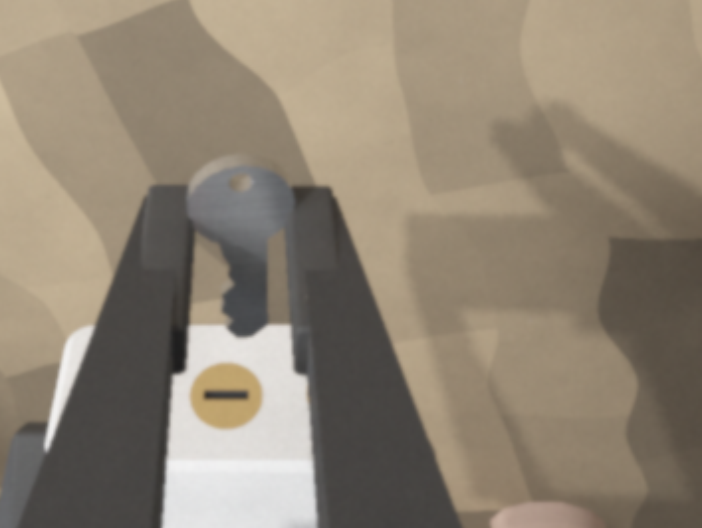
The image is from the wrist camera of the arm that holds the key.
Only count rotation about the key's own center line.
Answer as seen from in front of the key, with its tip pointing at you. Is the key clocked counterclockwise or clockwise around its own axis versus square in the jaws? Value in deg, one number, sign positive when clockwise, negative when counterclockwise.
5.6
